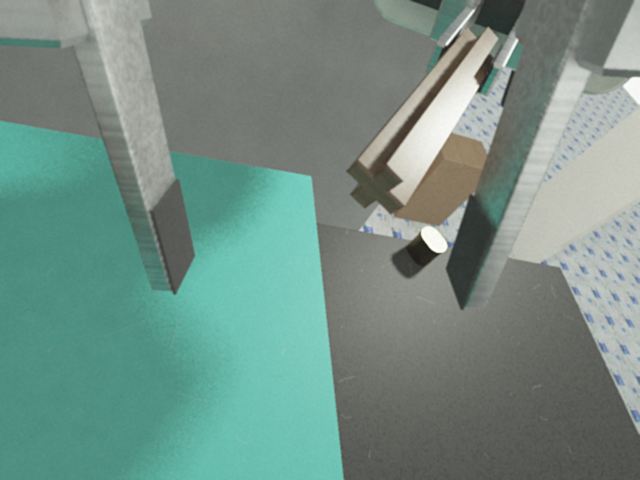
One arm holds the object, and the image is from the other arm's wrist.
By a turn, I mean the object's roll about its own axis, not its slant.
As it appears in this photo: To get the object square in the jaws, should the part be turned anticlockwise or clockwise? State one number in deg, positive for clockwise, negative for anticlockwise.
-25
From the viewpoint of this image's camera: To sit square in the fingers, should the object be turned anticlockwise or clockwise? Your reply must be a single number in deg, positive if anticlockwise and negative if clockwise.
25
